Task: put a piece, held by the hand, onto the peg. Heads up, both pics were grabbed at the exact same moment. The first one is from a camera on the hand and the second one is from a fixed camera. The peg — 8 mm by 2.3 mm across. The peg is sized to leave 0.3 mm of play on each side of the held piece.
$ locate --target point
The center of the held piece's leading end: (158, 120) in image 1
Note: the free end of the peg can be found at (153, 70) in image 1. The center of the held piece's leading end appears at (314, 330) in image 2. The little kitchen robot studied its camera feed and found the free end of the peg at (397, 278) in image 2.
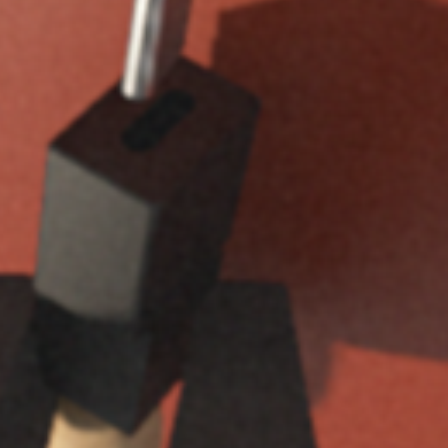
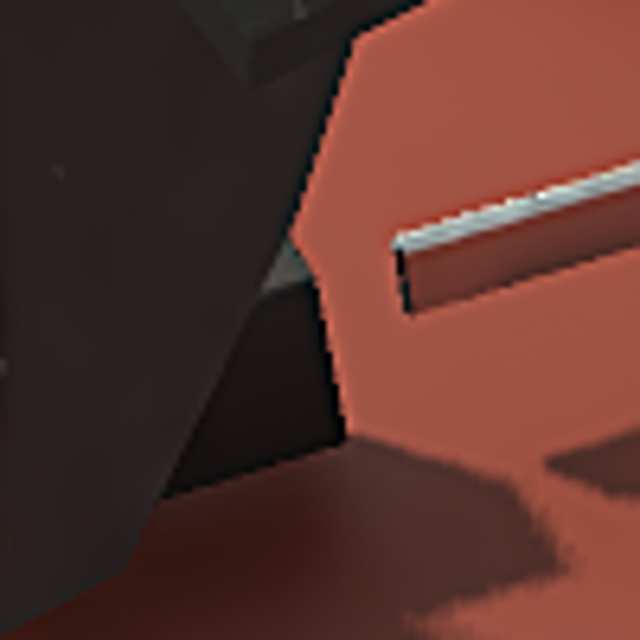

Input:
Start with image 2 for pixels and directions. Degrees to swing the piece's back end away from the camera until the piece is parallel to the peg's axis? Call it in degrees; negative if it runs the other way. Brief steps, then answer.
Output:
If it were straight, the piece would be seen about 81° from end-on
It's seen about 81° from end-on
Its back end leans 81 - 81 = 0°
Final answer: 0

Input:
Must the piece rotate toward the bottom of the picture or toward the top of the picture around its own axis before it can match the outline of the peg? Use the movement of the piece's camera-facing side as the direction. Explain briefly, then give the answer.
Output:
Across its leading end, its midline runs from (297, 245) to (331, 414)
Matched to the peg, that would run from (302, 253) to (326, 405)
So it's rolled about 9° toward the top of the picture
Final answer: down

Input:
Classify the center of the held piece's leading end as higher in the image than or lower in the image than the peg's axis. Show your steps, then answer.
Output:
Leading end at (314, 330), peg at (397, 278)
Gap along the axis ≈ 7.5 mm
Pushed straight on, it lands at (401, 304)
Its miss has a component of 25.9 px toward the bottom of the picture
Scale that way ≈ 12.47 px/mm
Offset = 25.9 / 12.47 = 2.1 mm
Final answer: lower

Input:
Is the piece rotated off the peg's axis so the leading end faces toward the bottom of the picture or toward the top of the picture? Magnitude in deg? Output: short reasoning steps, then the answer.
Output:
Leading end at (314, 330)
10 mm back along its center line: (197, 365)
If it were straight, that would be at (197, 365)
The difference has a component of 0.0 px toward the bottom of the picture
At about 12.53 px/mm, that's 0.0 / 12.53 = 0.0 mm
Its back end leans asin(0.0 / 10) = 0° that way
Final answer: 0°

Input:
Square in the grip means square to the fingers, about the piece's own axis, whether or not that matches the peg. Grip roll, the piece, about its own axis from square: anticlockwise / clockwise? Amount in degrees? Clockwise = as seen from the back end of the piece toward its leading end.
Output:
26° anticlockwise

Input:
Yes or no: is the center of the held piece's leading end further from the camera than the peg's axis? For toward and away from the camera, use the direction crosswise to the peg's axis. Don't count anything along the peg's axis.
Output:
yes

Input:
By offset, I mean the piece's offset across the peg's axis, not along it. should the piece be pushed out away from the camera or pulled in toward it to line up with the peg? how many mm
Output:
pulled in toward the camera, 1.5 mm
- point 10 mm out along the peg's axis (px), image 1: (139, 159)
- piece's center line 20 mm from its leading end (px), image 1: (132, 275)
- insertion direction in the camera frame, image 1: [0.22, -0.65, -0.73]
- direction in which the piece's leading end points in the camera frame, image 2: [0.92, -0.31, 0.22]
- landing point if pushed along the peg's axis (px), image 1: (170, 52)
